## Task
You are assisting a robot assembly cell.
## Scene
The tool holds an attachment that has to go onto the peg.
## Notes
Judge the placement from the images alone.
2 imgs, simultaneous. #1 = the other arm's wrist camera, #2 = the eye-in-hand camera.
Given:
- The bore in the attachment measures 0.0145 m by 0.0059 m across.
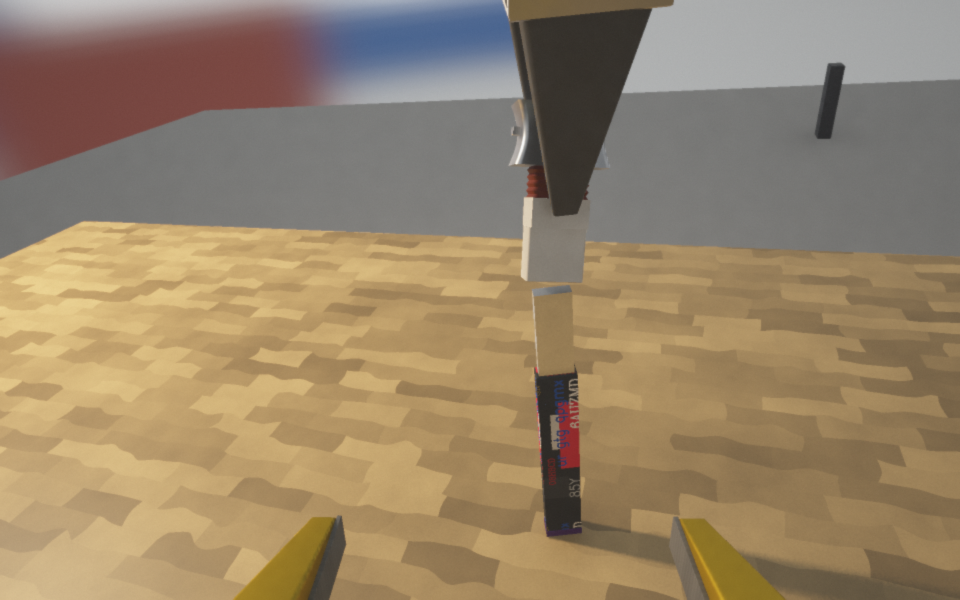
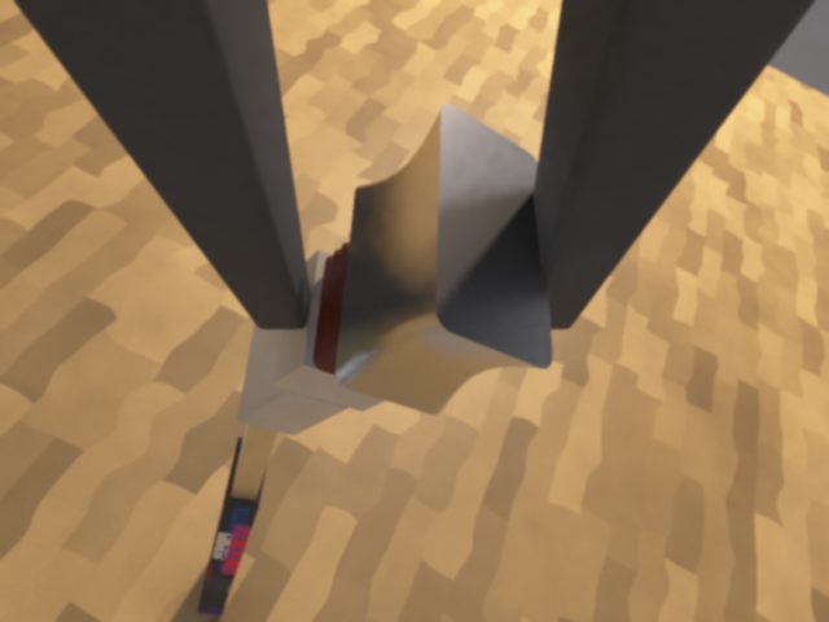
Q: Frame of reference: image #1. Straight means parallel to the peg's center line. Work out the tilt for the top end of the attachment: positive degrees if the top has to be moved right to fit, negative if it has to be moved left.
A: -6.2°
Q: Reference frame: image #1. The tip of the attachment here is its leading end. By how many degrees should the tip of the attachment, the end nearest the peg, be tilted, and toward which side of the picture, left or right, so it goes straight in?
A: 6.2° to the right
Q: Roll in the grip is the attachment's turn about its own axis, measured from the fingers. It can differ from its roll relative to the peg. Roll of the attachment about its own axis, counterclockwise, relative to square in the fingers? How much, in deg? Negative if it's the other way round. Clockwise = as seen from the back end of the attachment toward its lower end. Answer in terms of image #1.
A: -2.9
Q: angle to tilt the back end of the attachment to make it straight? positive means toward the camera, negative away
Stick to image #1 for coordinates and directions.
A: +20.5°
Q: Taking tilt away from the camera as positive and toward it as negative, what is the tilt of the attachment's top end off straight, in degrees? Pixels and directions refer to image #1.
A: +20.5°
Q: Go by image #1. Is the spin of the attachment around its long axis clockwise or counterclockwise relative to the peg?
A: counterclockwise
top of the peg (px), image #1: [551, 290]
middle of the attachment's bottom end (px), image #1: [551, 280]
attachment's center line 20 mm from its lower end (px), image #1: [554, 225]
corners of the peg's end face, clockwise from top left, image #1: [531, 289], [569, 284], [572, 292], [533, 296]
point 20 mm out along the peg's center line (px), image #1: [549, 241]
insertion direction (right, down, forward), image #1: [0.10, 0.86, 0.50]
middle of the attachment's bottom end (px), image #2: [275, 377]
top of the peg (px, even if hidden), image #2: [271, 389]
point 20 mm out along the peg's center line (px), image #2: [288, 330]
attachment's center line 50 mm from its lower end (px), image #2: [439, 267]
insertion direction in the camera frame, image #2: [-0.31, 0.60, 0.74]
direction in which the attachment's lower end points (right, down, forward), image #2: [-0.60, 0.37, 0.71]
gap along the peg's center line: 4 mm
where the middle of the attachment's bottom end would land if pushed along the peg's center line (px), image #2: [271, 389]
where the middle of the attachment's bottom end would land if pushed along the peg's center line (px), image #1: [551, 290]
